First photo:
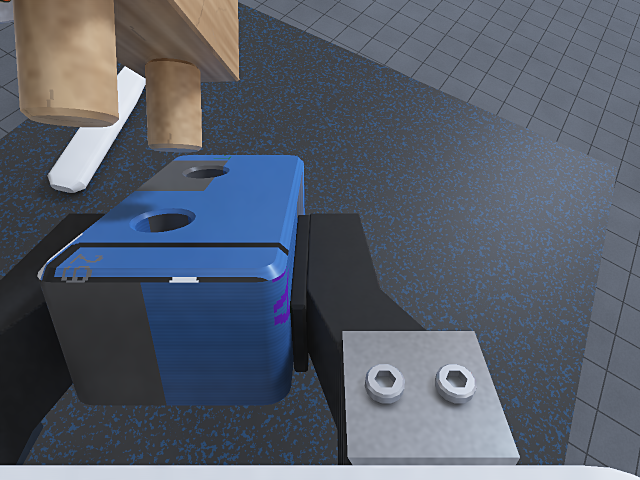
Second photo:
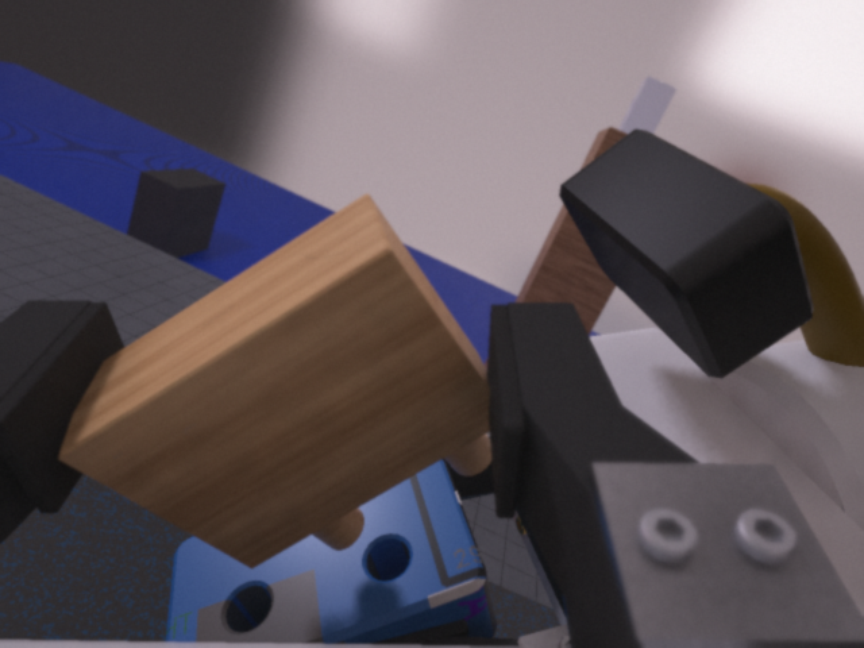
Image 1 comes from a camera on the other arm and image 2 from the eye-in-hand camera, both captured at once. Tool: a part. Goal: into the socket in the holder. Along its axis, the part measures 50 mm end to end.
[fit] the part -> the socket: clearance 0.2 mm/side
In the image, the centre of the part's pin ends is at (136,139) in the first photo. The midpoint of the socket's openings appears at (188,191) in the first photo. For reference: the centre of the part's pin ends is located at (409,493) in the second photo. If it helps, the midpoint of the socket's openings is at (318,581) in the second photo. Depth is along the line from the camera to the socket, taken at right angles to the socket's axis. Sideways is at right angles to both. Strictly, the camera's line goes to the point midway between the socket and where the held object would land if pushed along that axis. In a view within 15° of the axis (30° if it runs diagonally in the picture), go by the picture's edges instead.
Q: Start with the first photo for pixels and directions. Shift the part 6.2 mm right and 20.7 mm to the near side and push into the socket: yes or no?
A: No. That move goes the wrong way. Tilt the part's tail end 7° left and 18° to the near side, pivoting on its leading end. Move the part 6.2 mm right and 20.7 mm to the far side. Then slide it straight in.

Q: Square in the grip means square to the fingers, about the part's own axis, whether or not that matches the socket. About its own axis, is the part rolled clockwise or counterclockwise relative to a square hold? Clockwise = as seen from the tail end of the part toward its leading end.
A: Counterclockwise

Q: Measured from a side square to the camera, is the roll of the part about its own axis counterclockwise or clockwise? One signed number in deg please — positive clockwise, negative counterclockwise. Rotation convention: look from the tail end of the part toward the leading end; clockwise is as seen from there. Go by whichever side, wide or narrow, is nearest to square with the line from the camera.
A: 25
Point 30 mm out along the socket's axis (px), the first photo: (162,16)
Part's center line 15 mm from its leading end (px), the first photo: (131,20)
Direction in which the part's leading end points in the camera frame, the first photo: [0.00, 0.99, 0.10]
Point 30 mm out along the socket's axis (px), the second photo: (266,488)
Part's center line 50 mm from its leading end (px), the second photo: (222,318)
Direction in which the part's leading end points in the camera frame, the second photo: [0.46, 0.64, 0.61]
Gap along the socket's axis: 14.6 mm
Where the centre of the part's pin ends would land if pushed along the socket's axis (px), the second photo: (423,536)
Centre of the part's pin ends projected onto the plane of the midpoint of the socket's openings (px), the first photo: (155,240)
